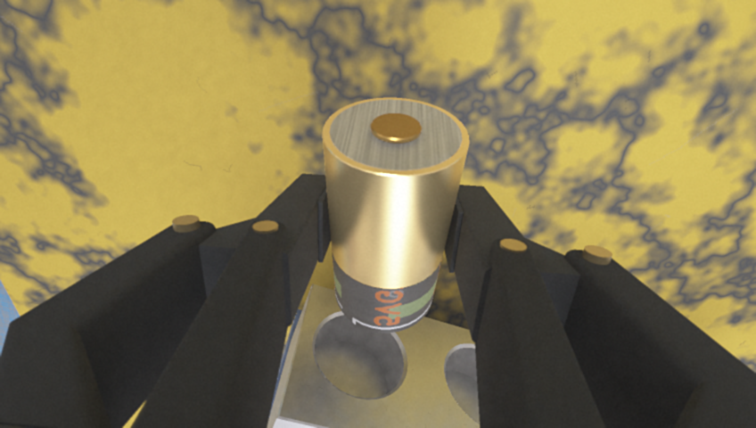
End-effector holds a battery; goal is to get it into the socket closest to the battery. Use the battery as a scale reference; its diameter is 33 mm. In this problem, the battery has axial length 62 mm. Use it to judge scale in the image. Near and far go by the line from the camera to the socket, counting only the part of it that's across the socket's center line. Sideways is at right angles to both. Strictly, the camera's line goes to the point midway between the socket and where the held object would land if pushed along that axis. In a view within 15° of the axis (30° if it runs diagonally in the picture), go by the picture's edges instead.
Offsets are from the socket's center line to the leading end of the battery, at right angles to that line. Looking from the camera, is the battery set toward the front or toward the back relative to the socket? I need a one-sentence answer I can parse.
It is set toward the back.
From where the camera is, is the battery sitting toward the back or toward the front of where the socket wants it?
back
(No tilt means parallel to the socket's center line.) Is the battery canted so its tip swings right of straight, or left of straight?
Right
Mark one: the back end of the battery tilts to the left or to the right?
left
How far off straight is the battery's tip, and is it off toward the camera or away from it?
17°, away from the camera
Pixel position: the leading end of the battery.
(384, 289)
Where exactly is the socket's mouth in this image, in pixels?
(361, 350)
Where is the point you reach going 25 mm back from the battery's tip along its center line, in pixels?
(387, 238)
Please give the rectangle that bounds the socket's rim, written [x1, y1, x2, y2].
[315, 312, 404, 396]
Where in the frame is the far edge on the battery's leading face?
(399, 254)
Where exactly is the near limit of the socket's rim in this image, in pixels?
(341, 388)
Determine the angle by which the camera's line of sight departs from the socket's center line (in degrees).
40 deg
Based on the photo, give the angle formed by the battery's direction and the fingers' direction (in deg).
70 deg
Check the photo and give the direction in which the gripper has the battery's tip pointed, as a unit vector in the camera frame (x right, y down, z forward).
[-0.03, 0.72, 0.69]
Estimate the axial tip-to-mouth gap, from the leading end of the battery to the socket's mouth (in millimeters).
27 mm
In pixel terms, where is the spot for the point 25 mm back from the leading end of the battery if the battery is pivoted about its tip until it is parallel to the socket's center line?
(413, 233)
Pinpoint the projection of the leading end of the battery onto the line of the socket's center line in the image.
(388, 301)
